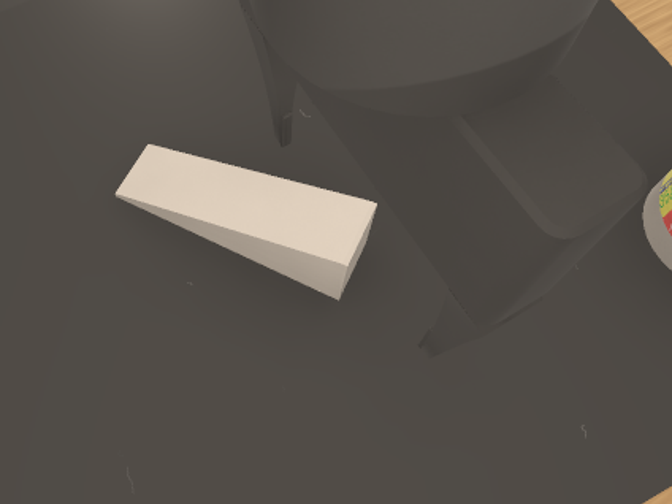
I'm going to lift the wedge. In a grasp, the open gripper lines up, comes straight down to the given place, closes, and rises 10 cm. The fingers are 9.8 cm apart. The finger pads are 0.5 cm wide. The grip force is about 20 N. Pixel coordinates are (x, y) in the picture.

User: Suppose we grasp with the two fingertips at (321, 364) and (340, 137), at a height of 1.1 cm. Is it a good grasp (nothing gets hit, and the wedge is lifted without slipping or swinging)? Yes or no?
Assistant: Yes
